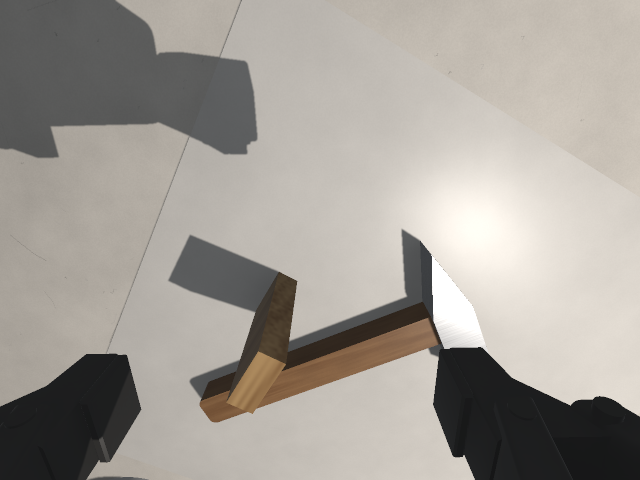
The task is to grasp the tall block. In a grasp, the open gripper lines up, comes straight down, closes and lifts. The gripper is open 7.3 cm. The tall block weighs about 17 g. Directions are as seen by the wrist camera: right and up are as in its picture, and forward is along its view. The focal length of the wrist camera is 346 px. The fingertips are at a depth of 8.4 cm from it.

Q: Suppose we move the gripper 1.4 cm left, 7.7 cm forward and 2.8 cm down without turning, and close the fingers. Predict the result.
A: It's held firmly, and lifts cleanly.
